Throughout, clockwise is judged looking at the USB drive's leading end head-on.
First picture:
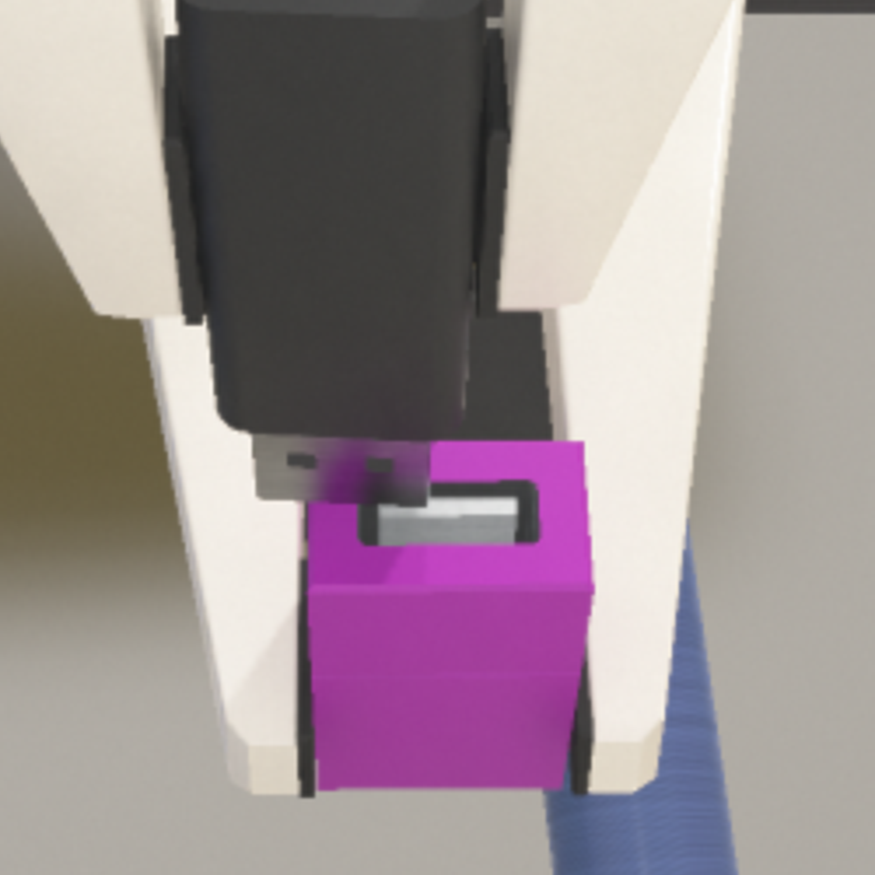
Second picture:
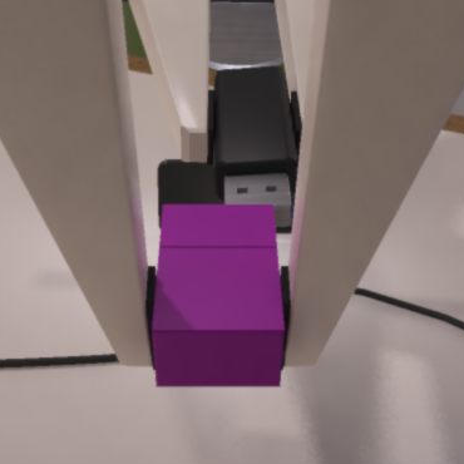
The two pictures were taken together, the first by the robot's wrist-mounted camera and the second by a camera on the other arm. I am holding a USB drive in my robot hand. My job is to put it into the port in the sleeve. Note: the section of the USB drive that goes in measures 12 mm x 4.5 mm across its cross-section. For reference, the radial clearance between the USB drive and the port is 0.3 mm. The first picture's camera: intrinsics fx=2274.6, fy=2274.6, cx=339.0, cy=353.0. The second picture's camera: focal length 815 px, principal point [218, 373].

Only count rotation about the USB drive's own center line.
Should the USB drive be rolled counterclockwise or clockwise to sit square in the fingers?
clockwise
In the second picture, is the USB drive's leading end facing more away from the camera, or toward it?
toward
